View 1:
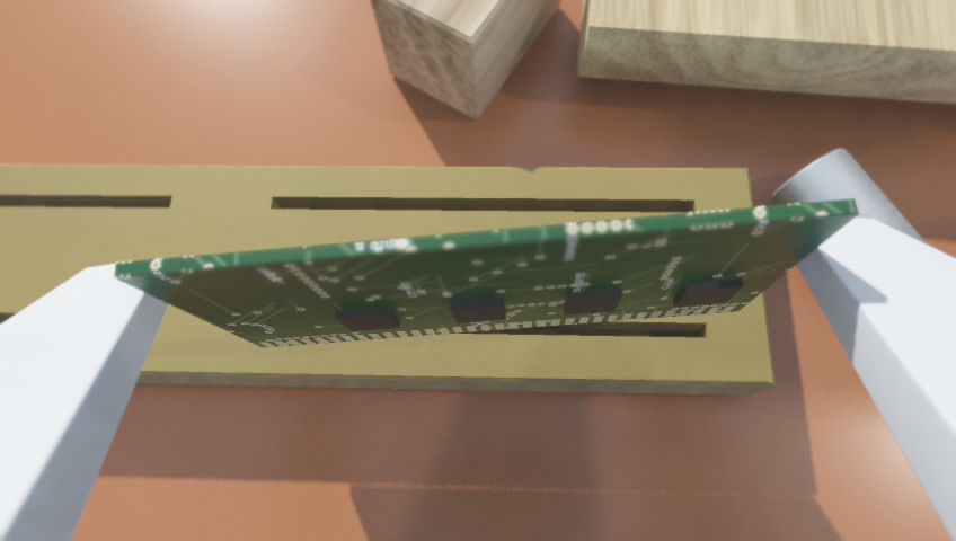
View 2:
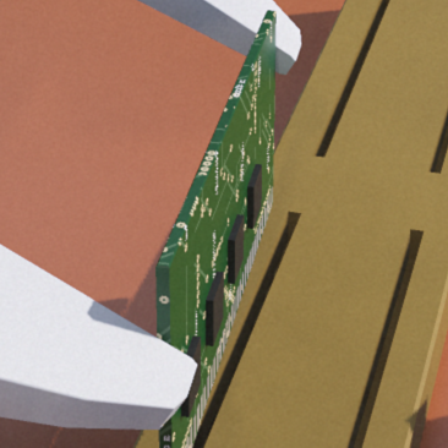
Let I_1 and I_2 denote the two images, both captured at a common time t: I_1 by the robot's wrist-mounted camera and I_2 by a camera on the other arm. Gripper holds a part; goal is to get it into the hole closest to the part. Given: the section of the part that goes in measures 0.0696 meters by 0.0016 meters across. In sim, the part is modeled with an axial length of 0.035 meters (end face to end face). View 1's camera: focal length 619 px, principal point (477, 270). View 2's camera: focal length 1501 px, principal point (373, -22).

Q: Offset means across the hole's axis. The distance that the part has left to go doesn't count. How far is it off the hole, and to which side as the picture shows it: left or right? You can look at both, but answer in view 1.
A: 3 mm to the right
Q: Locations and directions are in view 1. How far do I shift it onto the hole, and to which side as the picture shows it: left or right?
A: 3 mm to the left
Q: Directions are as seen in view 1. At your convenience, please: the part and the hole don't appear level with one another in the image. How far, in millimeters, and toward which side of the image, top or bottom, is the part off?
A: Toward the bottom, 1 mm
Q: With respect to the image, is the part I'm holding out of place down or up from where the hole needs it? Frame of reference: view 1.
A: down
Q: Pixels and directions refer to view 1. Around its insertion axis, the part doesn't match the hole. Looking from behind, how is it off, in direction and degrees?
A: Counter-clockwise by 4.7°
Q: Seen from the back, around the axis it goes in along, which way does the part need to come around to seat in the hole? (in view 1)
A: Clockwise
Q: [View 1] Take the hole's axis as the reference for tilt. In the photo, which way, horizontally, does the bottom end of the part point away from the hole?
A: Right
